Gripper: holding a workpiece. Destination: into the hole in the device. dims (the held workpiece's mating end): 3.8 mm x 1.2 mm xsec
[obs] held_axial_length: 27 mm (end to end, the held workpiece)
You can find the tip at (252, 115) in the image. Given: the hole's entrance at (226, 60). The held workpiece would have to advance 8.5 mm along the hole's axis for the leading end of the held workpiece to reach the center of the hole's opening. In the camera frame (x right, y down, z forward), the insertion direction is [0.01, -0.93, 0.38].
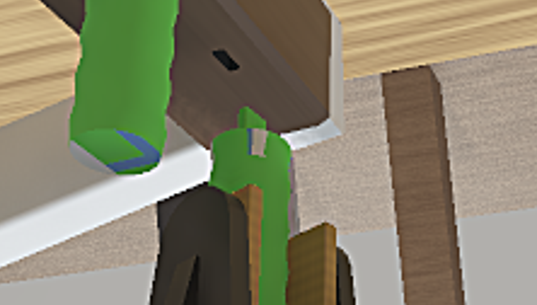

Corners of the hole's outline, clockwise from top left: (210, 52), (223, 48), (241, 68), (229, 71)
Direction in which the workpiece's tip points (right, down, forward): [0.00, -0.91, 0.41]
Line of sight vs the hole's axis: 54°
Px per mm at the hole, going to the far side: 5.0
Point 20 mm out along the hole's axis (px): (216, 210)
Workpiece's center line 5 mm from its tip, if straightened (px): (250, 153)
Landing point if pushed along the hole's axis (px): (256, 54)
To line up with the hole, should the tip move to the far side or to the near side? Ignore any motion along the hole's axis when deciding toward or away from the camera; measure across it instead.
Far side
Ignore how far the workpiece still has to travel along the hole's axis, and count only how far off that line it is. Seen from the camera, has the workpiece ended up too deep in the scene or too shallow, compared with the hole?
Too shallow
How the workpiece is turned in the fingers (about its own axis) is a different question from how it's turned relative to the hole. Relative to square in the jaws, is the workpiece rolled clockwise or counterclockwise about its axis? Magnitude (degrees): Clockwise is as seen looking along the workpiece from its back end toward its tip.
Unclear from this view: somewhere between 29° clockwise and 1° counterclockwise. I'd look again from closer, or from another side.
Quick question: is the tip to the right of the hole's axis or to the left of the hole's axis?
Right
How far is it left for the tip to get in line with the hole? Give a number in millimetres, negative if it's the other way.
3.5
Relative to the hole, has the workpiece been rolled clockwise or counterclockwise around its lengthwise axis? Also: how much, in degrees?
Hard to tell from this view: somewhere between 2° clockwise and 29° counterclockwise. A closer look or another angle would help.
